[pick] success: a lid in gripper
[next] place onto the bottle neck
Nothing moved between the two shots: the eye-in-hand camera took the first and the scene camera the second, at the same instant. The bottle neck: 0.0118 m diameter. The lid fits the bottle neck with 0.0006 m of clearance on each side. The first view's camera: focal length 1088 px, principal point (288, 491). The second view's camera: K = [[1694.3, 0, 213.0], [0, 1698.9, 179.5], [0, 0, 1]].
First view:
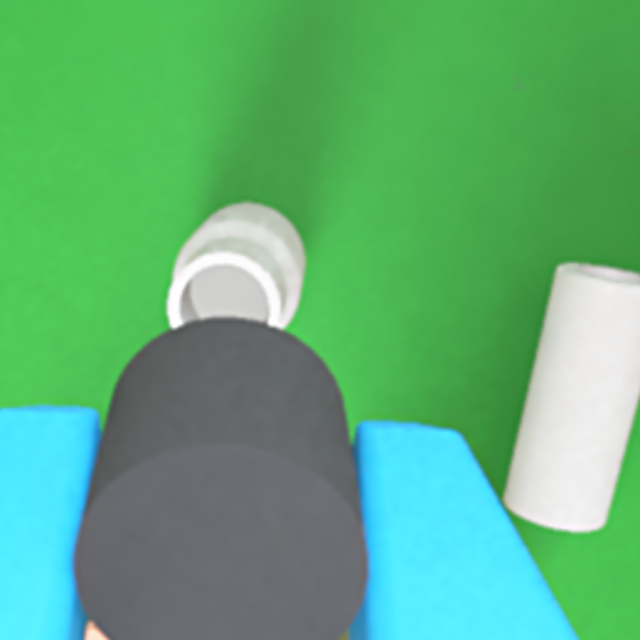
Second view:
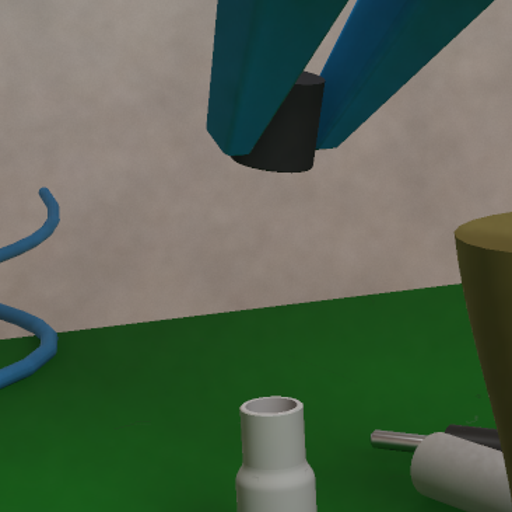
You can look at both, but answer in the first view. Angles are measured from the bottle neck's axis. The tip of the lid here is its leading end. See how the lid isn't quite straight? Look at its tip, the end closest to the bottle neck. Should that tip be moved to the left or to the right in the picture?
Right
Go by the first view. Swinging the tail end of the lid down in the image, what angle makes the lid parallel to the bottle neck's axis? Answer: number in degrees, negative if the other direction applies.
-11
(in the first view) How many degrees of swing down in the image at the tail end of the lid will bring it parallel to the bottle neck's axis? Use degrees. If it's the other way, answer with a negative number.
-11
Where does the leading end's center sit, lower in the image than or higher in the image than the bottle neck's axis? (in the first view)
Higher
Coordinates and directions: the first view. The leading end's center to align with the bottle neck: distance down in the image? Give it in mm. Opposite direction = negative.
1.5
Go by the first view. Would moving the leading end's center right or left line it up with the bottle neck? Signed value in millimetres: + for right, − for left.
-4.8
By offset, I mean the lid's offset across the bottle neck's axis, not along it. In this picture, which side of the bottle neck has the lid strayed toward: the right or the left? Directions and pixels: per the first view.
It has strayed toward the right.
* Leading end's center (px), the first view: (228, 425)
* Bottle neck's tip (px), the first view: (224, 309)
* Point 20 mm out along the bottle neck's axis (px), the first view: (201, 355)
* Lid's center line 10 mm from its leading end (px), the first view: (224, 508)
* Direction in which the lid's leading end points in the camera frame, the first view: [-0.03, -0.52, 0.85]
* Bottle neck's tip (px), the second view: (271, 405)
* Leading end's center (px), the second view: (271, 161)
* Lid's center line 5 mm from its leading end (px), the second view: (274, 135)
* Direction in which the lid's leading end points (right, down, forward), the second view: [-0.12, 0.96, 0.25]
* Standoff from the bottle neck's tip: 44.9 mm
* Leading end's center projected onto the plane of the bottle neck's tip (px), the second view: (283, 397)
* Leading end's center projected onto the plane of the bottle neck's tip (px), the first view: (270, 294)
